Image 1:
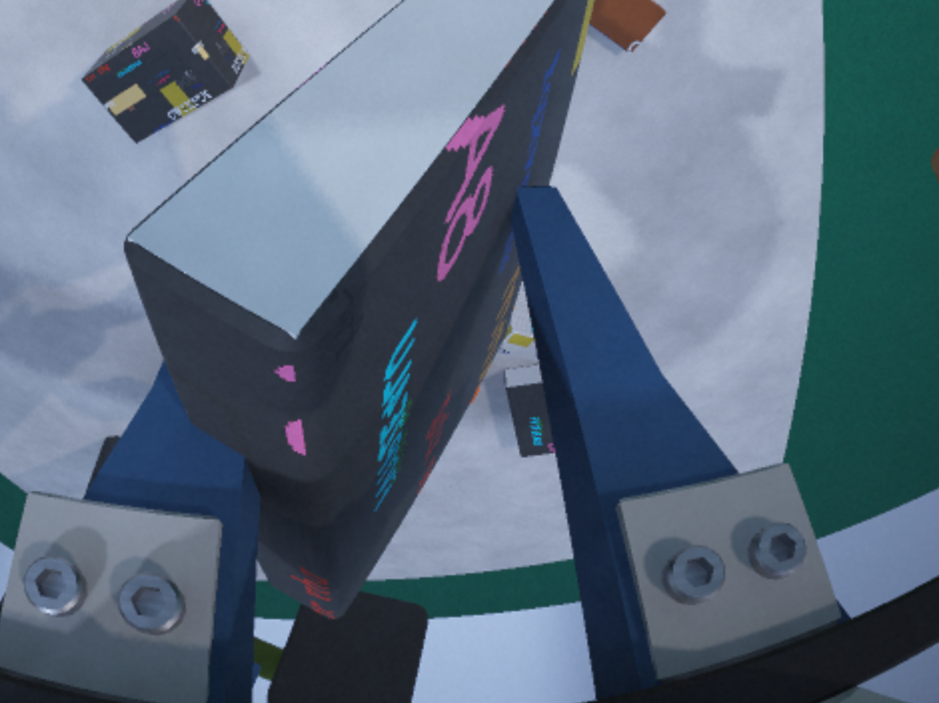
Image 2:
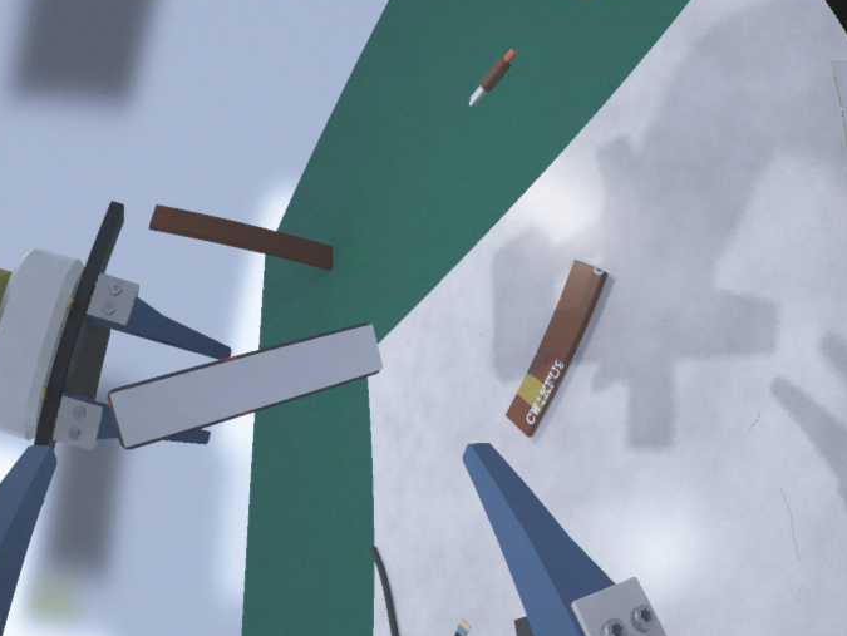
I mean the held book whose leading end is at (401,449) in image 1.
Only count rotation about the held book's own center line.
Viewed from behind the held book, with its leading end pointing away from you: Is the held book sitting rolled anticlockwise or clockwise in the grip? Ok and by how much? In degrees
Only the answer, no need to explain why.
Clockwise, 31°
